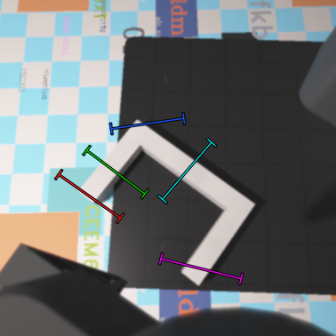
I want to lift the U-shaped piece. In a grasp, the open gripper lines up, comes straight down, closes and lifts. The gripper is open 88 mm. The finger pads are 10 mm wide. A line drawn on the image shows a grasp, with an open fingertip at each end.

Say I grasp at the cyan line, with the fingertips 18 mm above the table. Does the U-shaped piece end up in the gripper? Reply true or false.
true
